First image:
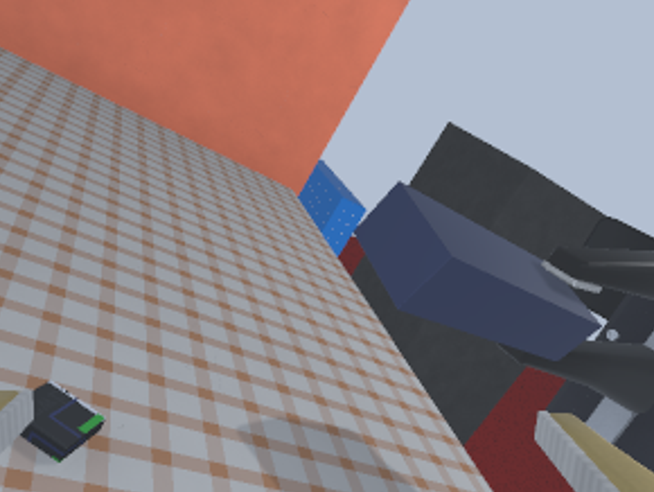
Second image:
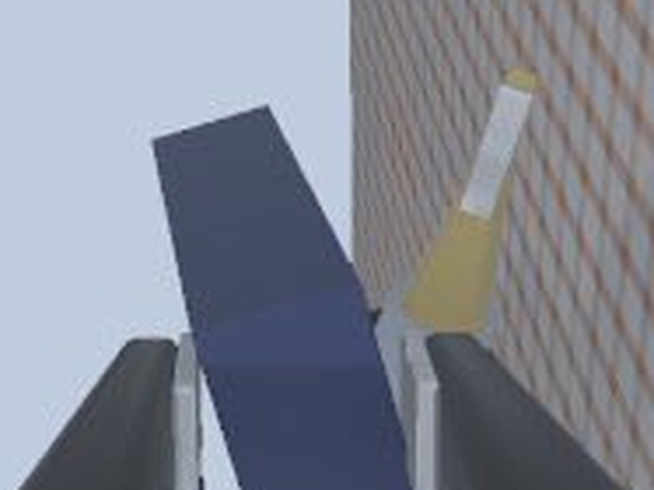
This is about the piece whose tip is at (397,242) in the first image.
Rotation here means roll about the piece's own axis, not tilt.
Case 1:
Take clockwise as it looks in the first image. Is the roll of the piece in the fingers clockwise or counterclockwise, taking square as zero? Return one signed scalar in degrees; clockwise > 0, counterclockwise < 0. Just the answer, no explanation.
15.0
